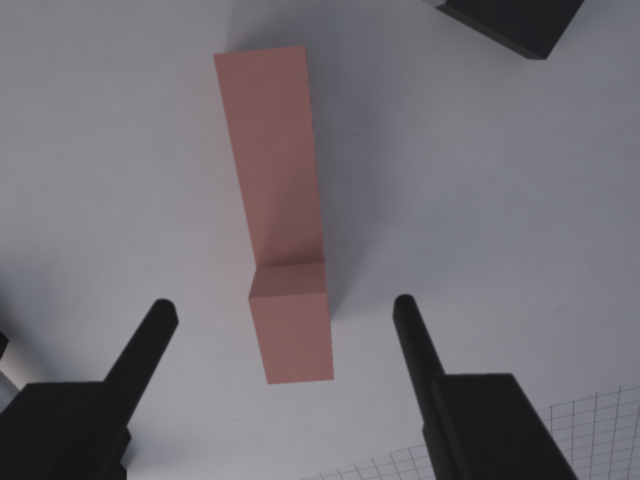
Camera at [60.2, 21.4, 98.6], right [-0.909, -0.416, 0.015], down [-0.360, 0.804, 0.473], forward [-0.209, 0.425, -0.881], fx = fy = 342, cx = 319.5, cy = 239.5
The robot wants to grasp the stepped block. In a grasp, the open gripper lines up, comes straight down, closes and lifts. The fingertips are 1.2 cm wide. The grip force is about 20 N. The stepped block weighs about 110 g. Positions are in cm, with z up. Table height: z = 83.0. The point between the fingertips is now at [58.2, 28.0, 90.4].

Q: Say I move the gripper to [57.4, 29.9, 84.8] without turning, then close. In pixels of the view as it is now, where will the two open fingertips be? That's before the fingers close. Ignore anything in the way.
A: [226, 268] and [362, 266]

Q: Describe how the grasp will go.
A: It's held firmly, and lifts cleanly.

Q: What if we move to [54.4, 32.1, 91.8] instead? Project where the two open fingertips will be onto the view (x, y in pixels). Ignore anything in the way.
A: [245, 459] and [435, 455]

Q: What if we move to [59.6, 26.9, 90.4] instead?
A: [140, 268] and [369, 264]

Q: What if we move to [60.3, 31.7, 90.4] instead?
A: [90, 368] and [282, 364]
